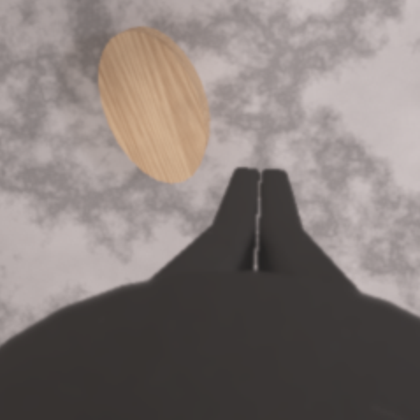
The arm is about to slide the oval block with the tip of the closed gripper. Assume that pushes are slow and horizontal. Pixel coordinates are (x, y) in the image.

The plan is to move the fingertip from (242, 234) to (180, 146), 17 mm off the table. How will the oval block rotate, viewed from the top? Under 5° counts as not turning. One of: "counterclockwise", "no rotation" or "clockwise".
no rotation
